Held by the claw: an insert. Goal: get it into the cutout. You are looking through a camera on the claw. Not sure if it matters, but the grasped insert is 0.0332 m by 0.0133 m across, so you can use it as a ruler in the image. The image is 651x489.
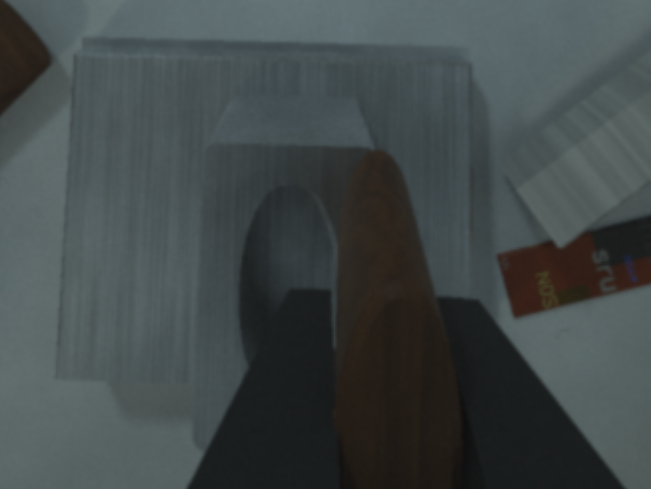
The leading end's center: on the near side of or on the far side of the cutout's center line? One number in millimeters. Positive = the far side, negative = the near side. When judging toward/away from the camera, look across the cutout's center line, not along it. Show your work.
Leading end at (375, 244), cutout at (287, 296)
Gap along the axis ≈ 1.6 mm
Pushed straight in, it lands at (374, 240)
Its miss has a component of 48.5 px to the near side
Scale that way ≈ 5.93 px/mm
Offset = 48.5 / 5.93 = 8.2 mm
=> -8.2

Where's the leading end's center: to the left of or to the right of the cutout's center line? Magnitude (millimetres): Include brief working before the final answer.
Leading end at (375, 244), cutout at (287, 296)
Gap along the axis ≈ 1.6 mm
Pushed straight in, it lands at (374, 240)
Its miss has a component of 92.0 px right
Scale that way ≈ 5.59 px/mm
Offset = 92.0 / 5.59 = 16.5 mm
=> right, 16.5 mm

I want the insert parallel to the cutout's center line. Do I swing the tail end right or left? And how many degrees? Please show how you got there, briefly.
Leading end at (375, 244)
30 mm back along its center line: (385, 344)
If it were straight, that would be at (400, 346)
The difference has a component of 13.9 px left
At about 7.6 px/mm, that's 13.9 / 7.6 = 1.8 mm
Its tail end leans asin(1.8 / 30) = 3° that way, so its leading end points right
=> right, 3°

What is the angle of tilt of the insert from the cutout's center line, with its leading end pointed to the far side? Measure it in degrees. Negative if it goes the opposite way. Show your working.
If it were straight, the insert would be seen about 23° from end-on
It's seen about 22° from end-on
Its tail end leans 23 - 22 = 1° to the near side, so its leading end points to the far side
=> 1

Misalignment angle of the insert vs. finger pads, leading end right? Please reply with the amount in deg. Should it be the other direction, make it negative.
3

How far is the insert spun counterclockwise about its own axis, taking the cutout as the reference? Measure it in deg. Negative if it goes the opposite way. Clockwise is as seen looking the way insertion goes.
-1

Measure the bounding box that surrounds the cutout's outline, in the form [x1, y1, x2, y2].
[237, 188, 336, 408]

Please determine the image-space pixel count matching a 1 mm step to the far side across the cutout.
6.0

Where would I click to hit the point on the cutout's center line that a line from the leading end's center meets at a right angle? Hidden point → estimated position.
(286, 300)
